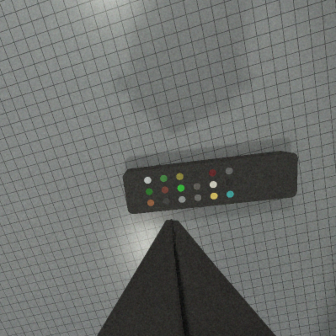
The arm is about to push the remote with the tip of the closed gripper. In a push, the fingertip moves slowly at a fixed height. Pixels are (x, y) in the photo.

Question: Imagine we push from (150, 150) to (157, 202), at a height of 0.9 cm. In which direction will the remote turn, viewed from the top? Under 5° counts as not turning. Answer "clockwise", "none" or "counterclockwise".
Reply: counterclockwise
